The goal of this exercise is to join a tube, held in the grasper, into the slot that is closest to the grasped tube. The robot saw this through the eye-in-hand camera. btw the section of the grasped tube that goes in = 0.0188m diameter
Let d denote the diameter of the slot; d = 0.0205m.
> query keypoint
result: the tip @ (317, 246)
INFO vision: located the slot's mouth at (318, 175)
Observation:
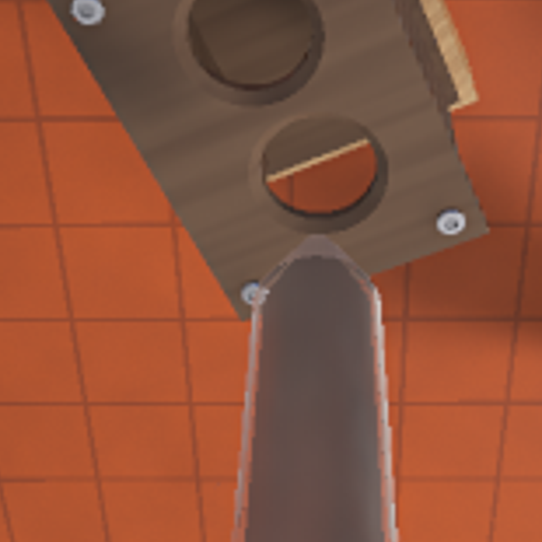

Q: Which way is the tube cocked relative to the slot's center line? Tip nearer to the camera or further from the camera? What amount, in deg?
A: 0.0°
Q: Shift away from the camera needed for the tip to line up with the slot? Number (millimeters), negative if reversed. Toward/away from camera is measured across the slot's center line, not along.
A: -0.9
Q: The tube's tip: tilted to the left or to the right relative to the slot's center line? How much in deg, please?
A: 0.0°
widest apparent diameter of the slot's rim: 117 px
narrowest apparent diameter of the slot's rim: 102 px
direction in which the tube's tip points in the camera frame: [0.00, -0.57, 0.82]
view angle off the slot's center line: 29.6°
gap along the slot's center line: 21.2 mm
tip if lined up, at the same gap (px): (318, 241)
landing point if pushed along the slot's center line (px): (318, 179)
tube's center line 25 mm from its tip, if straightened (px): (316, 343)
